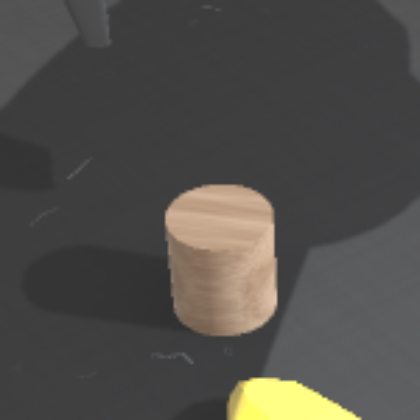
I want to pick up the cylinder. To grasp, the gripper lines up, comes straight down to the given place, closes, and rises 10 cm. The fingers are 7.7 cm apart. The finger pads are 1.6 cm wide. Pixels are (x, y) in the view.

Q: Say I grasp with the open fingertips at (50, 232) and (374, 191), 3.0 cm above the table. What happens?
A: The fingers miss it, and close on air.
